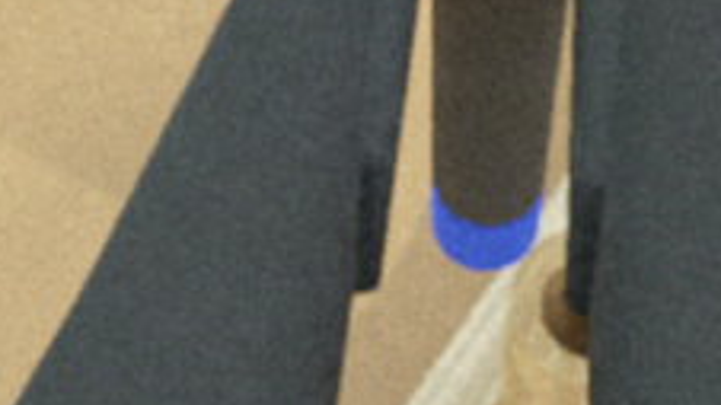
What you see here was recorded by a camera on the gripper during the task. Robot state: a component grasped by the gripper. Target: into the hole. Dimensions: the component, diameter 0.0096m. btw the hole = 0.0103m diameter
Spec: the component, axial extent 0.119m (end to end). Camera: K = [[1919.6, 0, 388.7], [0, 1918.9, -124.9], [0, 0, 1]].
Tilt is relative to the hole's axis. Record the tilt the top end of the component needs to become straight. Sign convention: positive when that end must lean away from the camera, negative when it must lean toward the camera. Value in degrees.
7°
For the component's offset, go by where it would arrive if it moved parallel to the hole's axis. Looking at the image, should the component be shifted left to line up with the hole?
No
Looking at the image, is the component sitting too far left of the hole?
Yes
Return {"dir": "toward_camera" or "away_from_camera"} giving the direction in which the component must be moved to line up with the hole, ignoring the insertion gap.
{"dir": "toward_camera"}
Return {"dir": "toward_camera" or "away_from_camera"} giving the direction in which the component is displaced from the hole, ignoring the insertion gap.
{"dir": "away_from_camera"}
